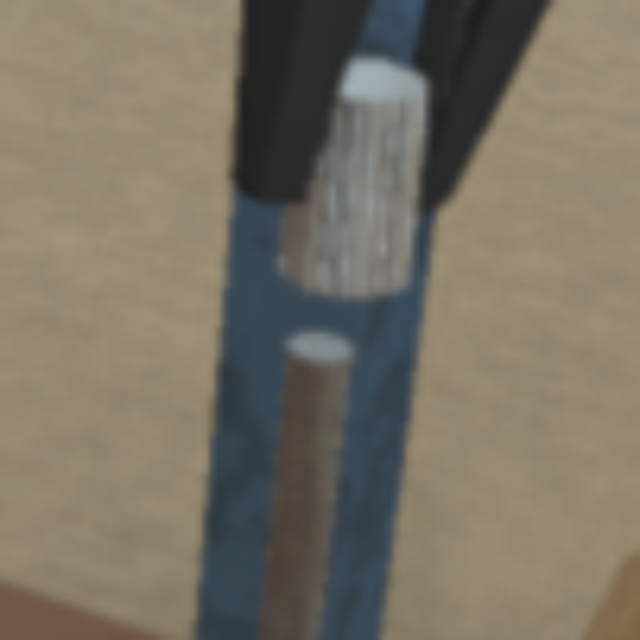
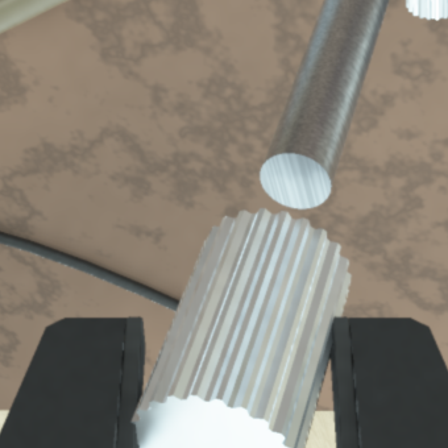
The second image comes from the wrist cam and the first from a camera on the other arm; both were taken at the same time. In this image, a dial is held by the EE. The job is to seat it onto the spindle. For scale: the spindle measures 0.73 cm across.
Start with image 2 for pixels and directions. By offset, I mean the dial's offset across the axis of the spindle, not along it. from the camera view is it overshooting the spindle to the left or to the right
to the right
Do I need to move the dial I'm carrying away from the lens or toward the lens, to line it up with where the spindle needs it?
I need to move it toward the lens.
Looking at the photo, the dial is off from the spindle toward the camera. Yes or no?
No
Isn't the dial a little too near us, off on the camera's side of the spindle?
No
